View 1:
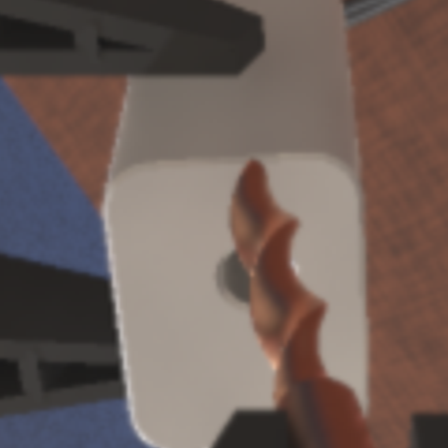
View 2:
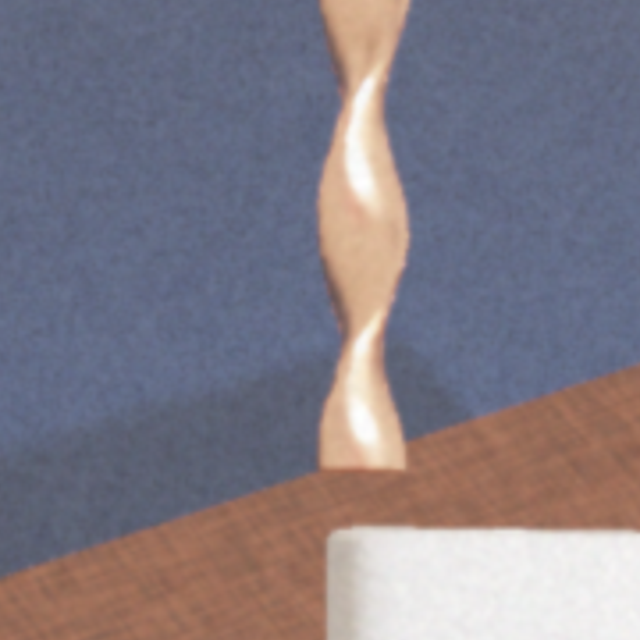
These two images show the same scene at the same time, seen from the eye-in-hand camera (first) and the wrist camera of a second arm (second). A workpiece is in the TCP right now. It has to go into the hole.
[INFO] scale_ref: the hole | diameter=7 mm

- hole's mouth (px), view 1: (256, 277)
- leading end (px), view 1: (255, 190)
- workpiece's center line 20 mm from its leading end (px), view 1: (282, 288)
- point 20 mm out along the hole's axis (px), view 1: (254, 381)
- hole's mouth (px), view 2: (518, 532)
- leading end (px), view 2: (361, 470)
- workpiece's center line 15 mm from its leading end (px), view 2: (362, 247)
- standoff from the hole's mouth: 4.1 mm
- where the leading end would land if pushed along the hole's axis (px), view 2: (361, 529)
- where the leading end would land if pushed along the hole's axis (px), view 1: (255, 172)
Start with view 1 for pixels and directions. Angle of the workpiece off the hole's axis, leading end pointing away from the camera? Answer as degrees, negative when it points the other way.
+1
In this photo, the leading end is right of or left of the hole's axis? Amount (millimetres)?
0.3 mm left
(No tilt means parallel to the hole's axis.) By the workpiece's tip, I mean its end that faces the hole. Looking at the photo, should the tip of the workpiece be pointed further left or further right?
It should be pointed further right.
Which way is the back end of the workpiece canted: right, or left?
It's canted right.
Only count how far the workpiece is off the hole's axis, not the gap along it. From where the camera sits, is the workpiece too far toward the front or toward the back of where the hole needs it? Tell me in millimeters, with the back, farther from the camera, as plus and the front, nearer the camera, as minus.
-11.3 mm
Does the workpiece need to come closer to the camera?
No.
